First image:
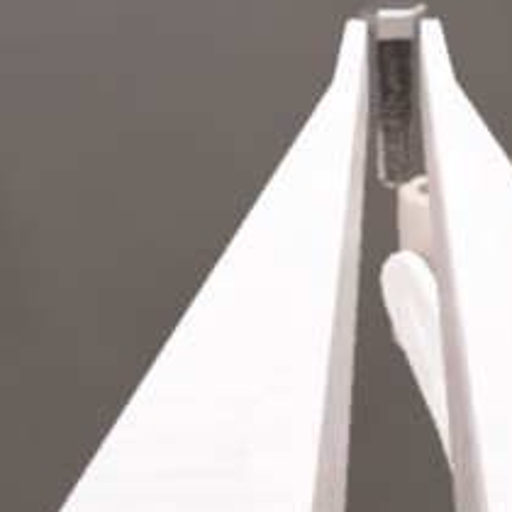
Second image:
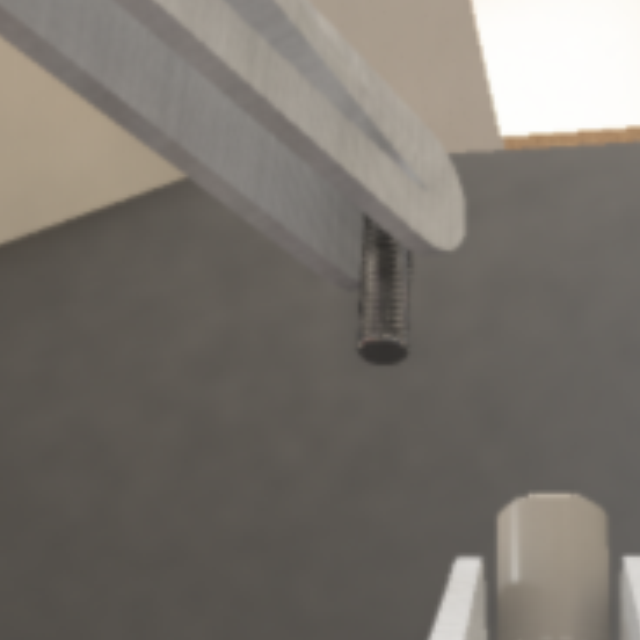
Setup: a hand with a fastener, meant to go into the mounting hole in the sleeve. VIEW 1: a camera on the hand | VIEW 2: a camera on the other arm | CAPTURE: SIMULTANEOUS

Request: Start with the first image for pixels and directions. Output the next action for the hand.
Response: Move the fastener 7 mm right and 25 mm to the far side. Then push it straight in.
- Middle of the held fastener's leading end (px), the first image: [395, 180]
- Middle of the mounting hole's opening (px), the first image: [432, 188]
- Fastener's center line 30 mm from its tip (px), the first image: [393, 6]
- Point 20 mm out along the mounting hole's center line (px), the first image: [432, 91]
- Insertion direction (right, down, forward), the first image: [0.01, 0.97, 0.26]
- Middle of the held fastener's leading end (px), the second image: [382, 352]
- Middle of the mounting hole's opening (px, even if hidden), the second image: [552, 517]
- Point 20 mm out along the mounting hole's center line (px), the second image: [549, 378]
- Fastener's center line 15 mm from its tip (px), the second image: [387, 245]
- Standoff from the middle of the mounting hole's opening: 13 mm
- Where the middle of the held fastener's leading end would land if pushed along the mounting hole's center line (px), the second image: [378, 448]
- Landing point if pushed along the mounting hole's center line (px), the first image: [396, 248]
